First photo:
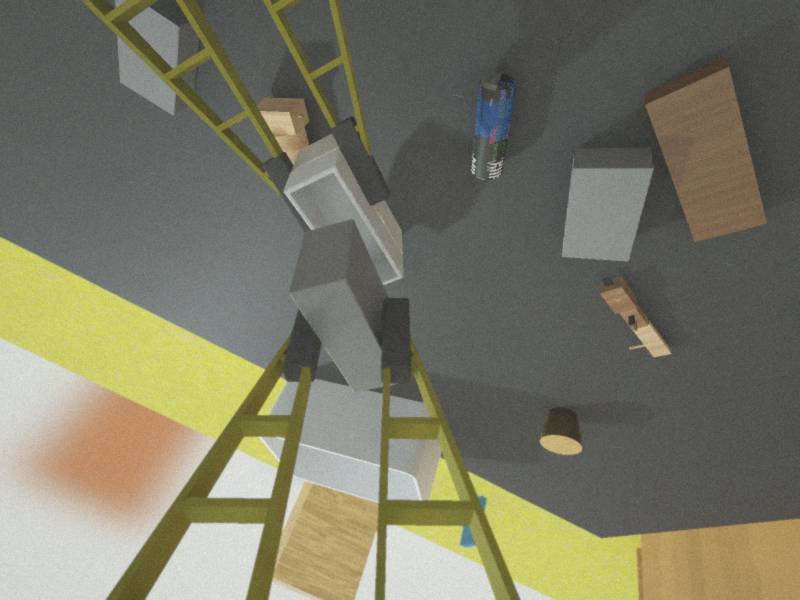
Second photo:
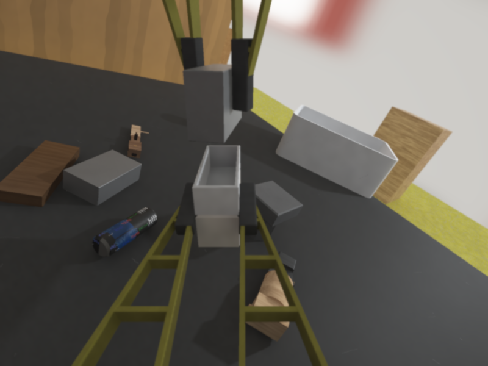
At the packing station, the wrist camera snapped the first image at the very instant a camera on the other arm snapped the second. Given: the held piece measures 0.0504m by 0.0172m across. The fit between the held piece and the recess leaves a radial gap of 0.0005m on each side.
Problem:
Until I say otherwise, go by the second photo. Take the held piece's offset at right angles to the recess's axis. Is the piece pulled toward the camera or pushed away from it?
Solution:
pushed
